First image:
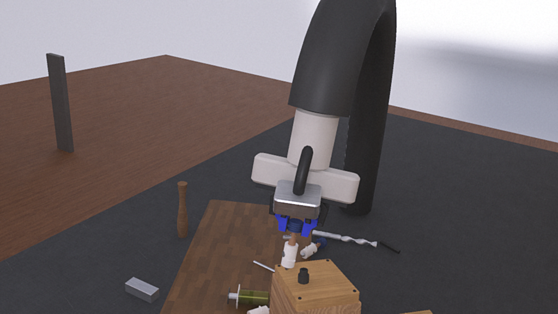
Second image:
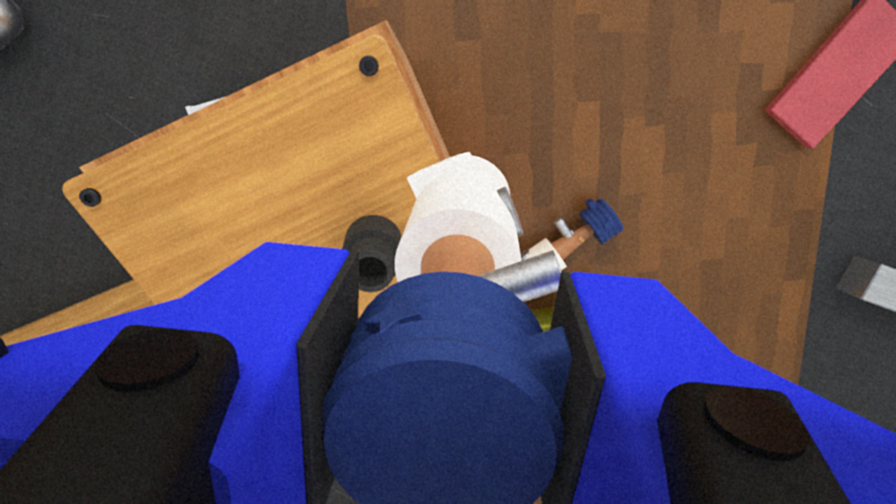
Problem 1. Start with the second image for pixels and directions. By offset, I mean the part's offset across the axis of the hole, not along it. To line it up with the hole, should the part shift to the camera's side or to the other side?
the other side
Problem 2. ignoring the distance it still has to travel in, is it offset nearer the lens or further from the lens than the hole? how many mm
nearer the lens, 22 mm
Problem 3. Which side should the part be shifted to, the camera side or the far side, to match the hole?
The far side, 22 mm.
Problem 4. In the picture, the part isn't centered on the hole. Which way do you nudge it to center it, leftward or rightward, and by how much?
Leftward, 22 mm
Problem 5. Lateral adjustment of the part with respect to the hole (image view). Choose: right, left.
Left
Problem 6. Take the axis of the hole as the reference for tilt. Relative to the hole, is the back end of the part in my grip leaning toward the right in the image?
No
